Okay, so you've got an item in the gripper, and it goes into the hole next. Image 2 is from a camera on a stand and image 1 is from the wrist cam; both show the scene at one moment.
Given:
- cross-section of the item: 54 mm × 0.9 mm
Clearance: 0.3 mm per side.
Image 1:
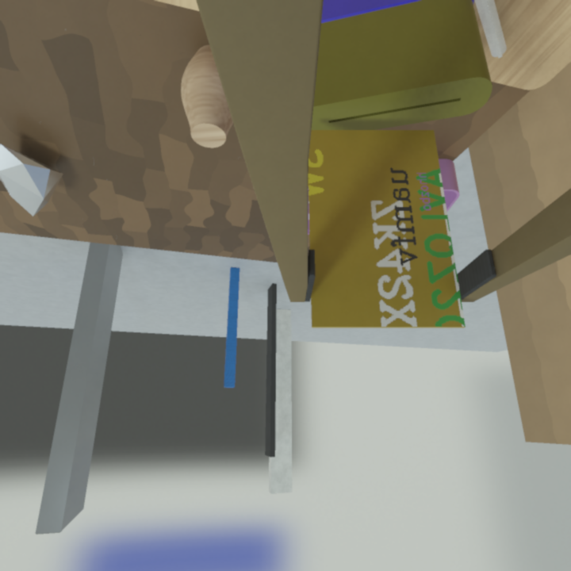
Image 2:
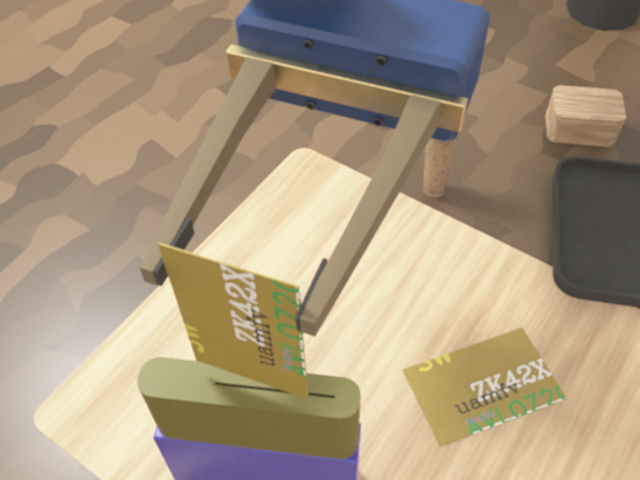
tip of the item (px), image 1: (370, 130)
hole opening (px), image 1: (392, 111)
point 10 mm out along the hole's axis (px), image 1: (394, 129)
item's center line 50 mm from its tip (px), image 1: (379, 235)
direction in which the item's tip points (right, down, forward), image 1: [0.00, -0.94, 0.33]
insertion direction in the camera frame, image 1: [0.00, -0.94, 0.33]
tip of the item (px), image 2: (251, 378)
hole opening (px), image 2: (274, 390)
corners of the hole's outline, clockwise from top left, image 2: (217, 382), (333, 395), (332, 398), (216, 385)
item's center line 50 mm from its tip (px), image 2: (238, 318)
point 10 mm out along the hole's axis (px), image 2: (272, 379)
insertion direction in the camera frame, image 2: [0.02, 0.61, 0.79]
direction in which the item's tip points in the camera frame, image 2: [0.02, 0.61, 0.79]
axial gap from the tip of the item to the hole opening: 8.4 mm
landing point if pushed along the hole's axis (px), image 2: (252, 387)
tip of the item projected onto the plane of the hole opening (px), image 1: (368, 114)
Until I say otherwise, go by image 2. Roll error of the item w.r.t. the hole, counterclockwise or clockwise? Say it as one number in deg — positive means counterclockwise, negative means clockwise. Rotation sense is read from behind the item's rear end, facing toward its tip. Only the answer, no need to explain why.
-13
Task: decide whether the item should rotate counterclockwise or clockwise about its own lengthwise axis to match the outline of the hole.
counterclockwise
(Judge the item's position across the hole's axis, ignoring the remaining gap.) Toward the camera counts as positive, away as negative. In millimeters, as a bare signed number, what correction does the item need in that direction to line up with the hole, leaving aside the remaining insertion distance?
3.5
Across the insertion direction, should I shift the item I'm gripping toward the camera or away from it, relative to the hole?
I should shift it toward the camera.
